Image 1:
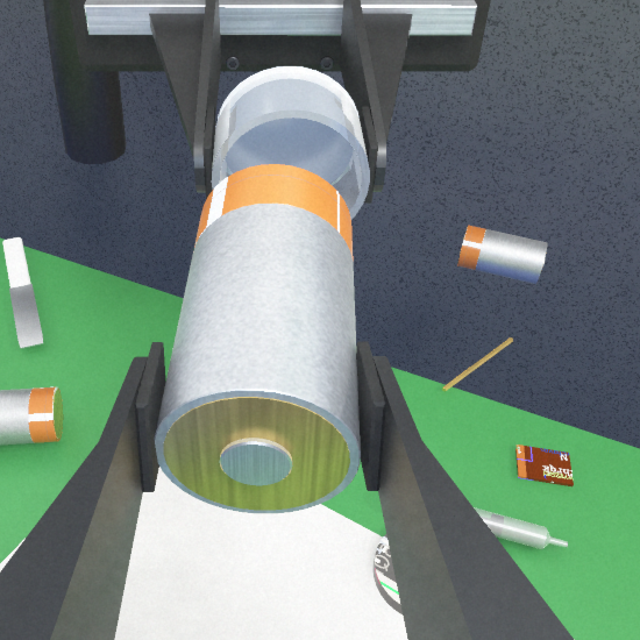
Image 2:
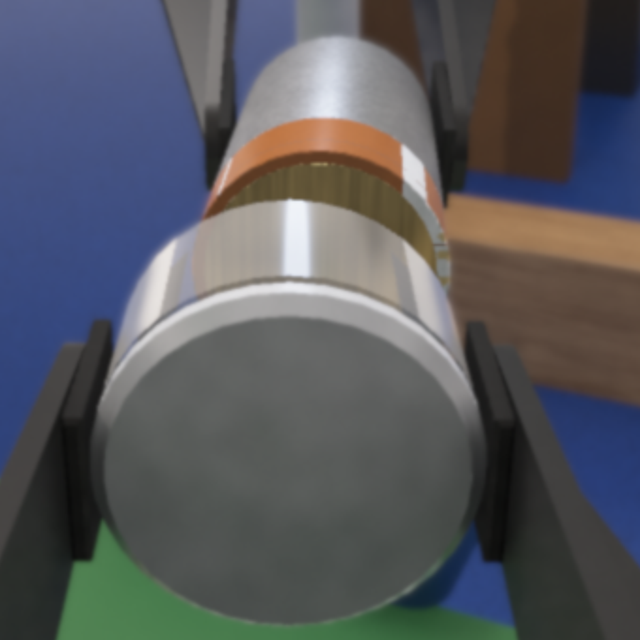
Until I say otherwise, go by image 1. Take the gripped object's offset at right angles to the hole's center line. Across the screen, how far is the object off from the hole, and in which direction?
3.8 mm to the left
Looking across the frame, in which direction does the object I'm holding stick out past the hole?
To the left.
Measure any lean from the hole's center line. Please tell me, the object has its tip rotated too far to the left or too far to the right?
Too far to the right.
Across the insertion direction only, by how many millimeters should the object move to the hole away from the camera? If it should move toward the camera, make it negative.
+1.3 mm
